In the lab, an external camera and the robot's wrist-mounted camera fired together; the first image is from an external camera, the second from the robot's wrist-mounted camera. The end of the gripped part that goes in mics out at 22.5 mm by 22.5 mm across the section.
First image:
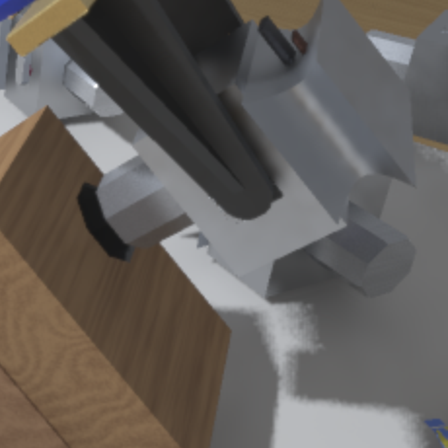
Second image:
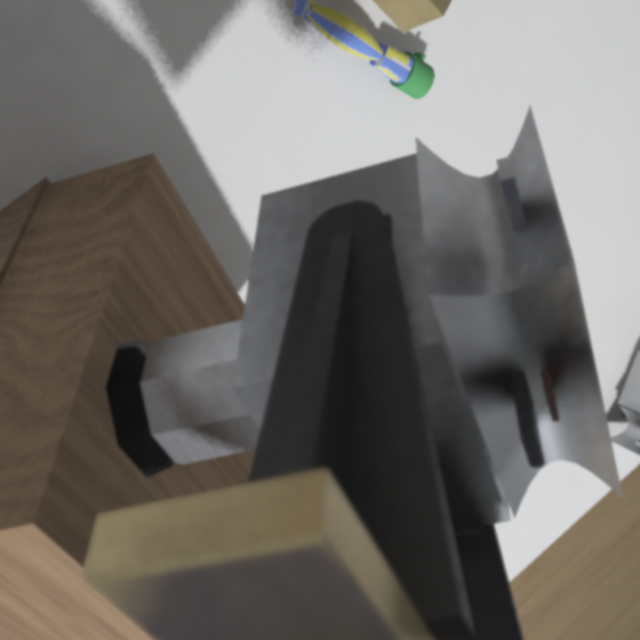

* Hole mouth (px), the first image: (106, 221)
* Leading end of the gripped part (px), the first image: (122, 213)
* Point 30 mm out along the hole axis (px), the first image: (194, 173)
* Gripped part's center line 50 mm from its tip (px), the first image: (278, 126)
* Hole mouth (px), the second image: (146, 406)
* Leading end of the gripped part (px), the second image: (173, 400)
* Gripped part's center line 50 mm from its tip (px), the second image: (436, 341)
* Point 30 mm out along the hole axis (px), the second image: (297, 372)
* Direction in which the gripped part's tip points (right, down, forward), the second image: [-0.95, 0.23, 0.20]
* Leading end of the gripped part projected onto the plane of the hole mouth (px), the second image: (146, 406)
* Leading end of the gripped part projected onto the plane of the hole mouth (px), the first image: (106, 221)
